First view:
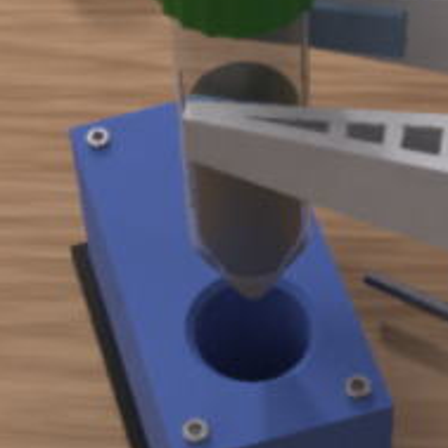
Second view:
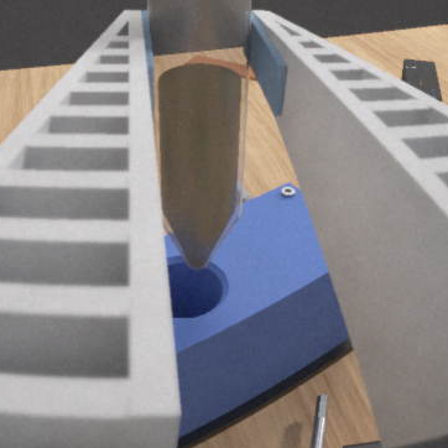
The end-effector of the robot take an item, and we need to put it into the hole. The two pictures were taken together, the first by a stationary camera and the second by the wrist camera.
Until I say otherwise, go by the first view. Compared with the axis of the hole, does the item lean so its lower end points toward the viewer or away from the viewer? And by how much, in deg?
0°

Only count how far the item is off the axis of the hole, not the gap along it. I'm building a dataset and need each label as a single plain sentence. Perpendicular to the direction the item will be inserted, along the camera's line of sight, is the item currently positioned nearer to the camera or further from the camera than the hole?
It is positioned further from the camera.
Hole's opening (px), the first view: [251, 327]
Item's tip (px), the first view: [253, 286]
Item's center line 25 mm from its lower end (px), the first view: [249, 214]
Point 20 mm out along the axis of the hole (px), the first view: [248, 272]
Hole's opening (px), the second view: [183, 285]
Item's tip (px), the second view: [197, 263]
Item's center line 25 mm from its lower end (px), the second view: [198, 196]
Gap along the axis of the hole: 9.0 mm
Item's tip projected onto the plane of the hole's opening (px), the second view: [196, 284]
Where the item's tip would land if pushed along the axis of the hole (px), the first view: [254, 310]
